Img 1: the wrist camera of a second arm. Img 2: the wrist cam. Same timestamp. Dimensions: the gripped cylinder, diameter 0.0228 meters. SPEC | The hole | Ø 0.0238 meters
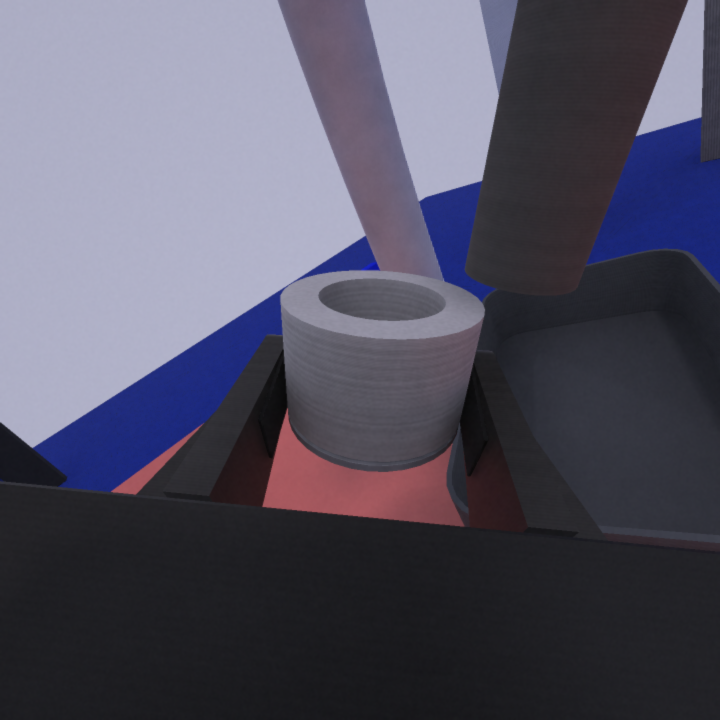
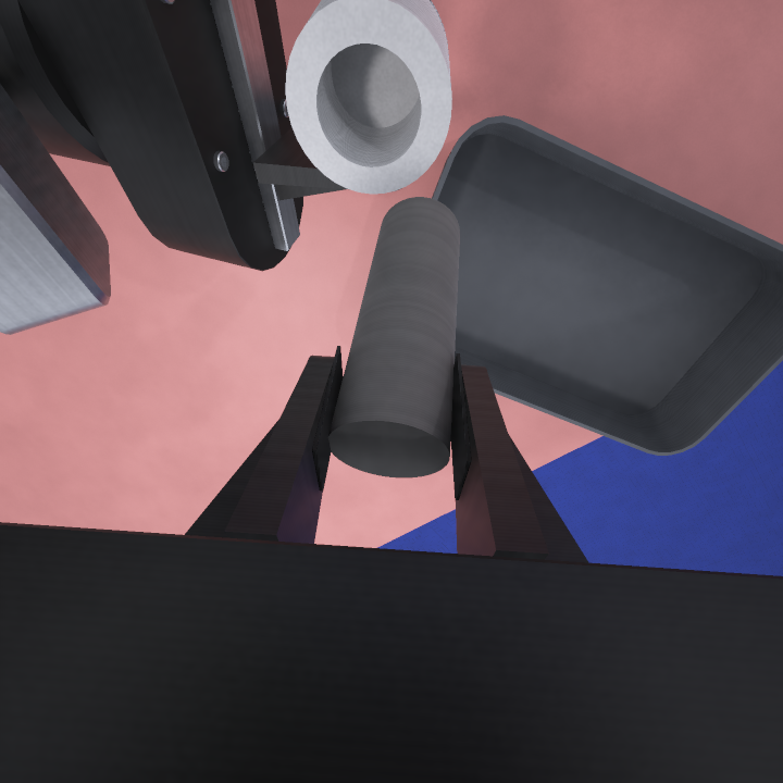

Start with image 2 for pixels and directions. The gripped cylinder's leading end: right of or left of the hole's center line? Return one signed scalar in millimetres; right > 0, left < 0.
15.9
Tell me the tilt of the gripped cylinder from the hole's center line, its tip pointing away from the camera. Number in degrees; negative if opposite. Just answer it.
0.1
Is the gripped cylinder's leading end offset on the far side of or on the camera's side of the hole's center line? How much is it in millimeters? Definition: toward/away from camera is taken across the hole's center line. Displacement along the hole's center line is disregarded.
Far side, 28.0 mm
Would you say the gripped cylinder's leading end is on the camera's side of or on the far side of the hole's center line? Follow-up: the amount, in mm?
Far side, 28.0 mm
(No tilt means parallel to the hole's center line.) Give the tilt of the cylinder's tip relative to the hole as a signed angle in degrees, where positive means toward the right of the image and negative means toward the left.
+3.9°
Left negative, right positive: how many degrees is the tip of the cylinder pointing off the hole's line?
3.9°
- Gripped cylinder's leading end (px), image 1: [518, 275]
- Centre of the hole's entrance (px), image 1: [381, 296]
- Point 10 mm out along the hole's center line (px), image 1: [386, 241]
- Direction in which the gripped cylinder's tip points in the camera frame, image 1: [-0.03, 0.84, 0.55]
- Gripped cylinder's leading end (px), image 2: [419, 236]
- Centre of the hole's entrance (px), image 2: [368, 112]
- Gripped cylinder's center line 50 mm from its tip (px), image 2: [399, 373]
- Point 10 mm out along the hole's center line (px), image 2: [364, 131]
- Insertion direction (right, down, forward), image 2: [0.06, -0.83, 0.56]
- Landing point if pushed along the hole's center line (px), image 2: [419, 231]
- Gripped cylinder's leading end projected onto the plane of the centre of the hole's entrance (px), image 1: [516, 285]
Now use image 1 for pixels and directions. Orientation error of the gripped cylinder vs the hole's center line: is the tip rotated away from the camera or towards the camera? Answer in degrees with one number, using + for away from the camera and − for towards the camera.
3.9
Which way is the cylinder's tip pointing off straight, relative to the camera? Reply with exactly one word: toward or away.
away
